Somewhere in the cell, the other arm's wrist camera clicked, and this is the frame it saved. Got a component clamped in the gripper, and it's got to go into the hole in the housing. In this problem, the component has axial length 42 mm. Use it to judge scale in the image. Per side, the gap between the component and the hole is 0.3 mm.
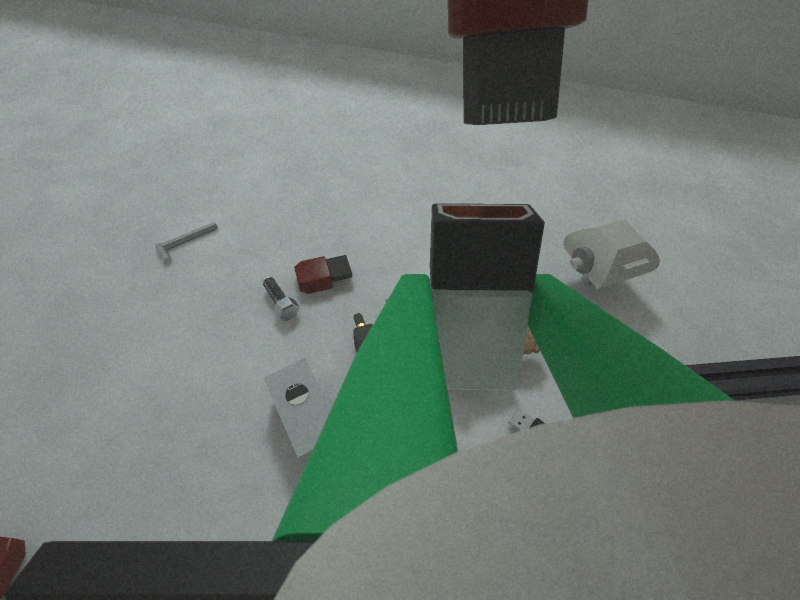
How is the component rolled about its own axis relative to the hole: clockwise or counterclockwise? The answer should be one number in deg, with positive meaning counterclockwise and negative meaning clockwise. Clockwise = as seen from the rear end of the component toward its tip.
-5

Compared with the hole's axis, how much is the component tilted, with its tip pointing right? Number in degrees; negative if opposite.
+4

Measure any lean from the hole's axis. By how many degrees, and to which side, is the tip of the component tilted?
4° to the right

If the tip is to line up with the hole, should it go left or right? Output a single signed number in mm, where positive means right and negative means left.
-3.3

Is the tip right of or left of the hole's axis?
right

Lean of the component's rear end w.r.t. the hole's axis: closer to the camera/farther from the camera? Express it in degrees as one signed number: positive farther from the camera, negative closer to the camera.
-1
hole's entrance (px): (485, 211)
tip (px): (509, 120)
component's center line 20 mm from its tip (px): (513, 13)
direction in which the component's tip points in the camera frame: [0.07, 0.88, 0.48]
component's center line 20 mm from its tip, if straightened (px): (521, 13)
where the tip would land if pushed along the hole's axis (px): (498, 211)
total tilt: 4°
